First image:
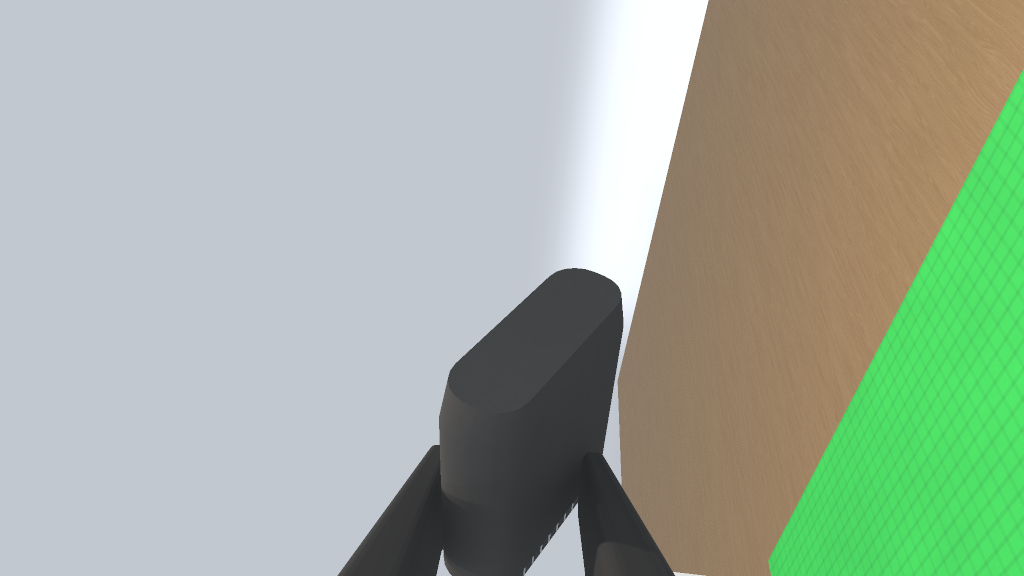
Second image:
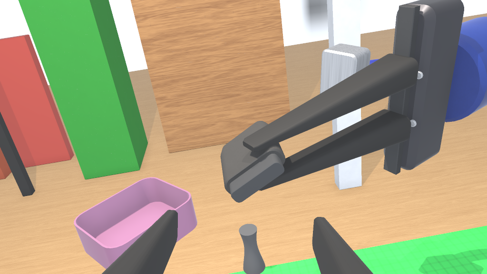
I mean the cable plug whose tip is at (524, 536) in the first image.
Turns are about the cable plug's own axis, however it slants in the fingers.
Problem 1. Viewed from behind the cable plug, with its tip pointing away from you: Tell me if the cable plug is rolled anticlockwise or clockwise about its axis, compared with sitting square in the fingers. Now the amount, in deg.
clockwise, 31.7°

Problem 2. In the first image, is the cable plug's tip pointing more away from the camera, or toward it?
away

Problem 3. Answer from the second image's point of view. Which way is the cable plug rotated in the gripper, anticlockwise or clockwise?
anticlockwise

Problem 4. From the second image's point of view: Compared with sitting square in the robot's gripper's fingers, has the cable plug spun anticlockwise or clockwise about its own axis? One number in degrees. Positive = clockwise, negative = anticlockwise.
-31.7

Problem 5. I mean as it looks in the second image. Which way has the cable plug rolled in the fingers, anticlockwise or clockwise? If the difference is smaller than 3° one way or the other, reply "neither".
anticlockwise
